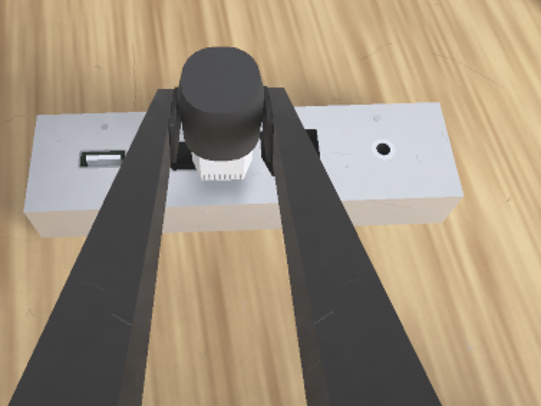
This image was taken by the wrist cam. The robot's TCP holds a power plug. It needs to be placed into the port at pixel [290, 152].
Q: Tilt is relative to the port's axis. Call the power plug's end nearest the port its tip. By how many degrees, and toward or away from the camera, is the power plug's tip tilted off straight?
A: 5 degrees, away from the camera.
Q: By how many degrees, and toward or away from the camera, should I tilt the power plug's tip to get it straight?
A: 5 degrees, toward the camera.
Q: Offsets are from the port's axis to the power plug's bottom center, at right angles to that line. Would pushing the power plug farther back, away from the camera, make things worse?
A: No
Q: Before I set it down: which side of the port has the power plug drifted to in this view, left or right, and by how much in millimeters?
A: Left, 18.4 millimeters
